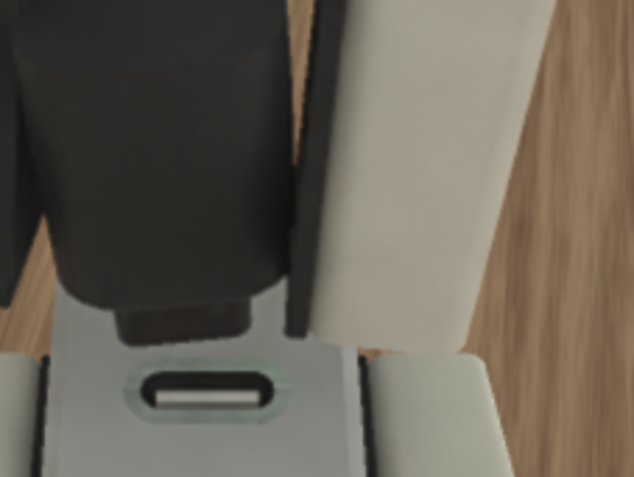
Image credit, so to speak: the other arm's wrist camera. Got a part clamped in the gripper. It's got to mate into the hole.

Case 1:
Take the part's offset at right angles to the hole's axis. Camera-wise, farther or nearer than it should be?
Nearer

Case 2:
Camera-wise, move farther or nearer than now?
Farther

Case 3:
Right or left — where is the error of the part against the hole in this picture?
Left

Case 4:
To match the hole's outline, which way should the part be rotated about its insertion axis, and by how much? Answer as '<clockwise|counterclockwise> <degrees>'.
clockwise 5

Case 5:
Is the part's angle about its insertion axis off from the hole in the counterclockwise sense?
Yes.

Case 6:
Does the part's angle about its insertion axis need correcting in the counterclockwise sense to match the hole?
No.

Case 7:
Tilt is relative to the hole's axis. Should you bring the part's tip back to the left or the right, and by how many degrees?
The left, 3°

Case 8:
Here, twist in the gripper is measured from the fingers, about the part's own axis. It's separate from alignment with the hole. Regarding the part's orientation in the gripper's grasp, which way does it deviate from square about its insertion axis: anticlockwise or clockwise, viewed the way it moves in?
Anticlockwise
